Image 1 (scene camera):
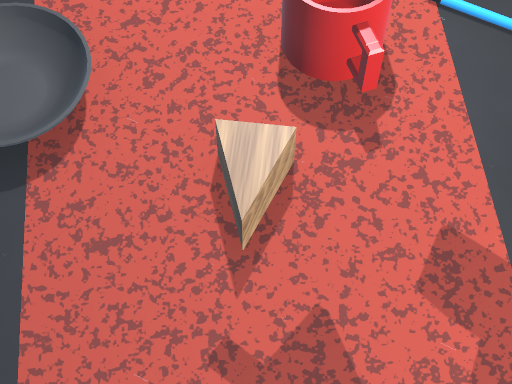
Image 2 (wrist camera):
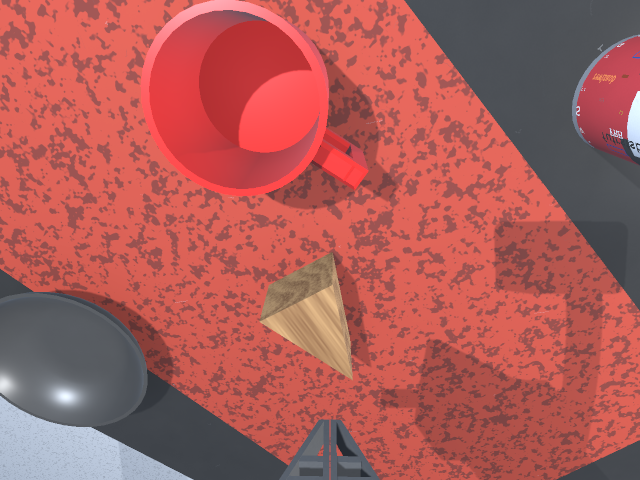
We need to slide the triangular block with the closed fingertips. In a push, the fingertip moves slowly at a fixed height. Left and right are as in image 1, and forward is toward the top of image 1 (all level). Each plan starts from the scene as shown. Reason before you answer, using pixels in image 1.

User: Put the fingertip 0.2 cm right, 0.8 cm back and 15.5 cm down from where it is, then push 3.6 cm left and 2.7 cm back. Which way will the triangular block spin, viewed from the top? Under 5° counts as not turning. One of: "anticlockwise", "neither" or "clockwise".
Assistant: Center of mass: [251, 171]
Path: [315, 137] to [265, 170]
Looking along the push, its line passes 0.1 cm left of the center of mass.
That leaves almost no lever to turn it.
Answer: neither

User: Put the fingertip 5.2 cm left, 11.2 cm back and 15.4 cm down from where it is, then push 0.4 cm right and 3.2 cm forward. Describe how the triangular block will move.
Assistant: Center of mass: [251, 171]
Path: [238, 272] to [244, 228]
The line of the push goes through the center of mass.
That leaves almost no lever to turn it.
Answer: It slides along with almost no turn.
